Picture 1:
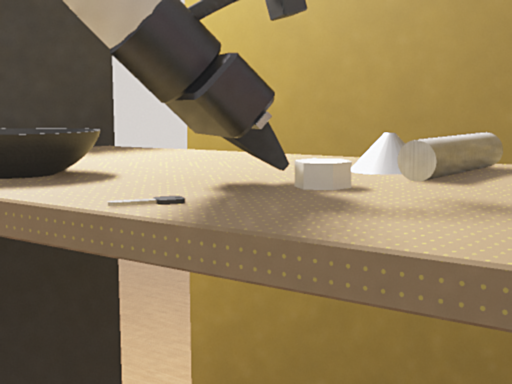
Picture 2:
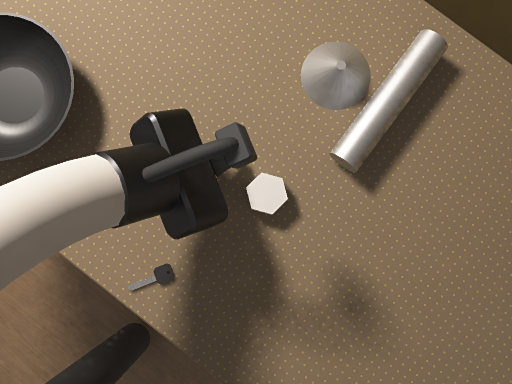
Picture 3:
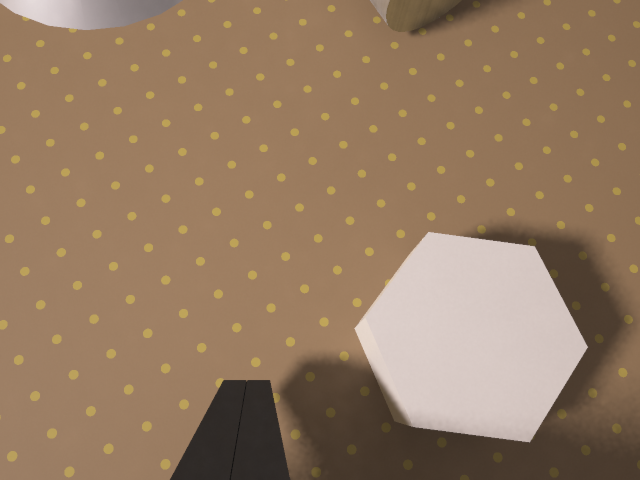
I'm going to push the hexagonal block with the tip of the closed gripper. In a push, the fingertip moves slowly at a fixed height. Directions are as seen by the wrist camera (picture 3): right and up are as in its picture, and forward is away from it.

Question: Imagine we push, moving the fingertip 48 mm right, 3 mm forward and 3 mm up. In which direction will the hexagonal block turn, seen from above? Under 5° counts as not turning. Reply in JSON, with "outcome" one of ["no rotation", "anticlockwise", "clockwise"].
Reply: {"outcome": "anticlockwise"}

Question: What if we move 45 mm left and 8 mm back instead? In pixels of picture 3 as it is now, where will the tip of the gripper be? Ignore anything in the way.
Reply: (25, 402)

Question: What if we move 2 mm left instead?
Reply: (239, 391)
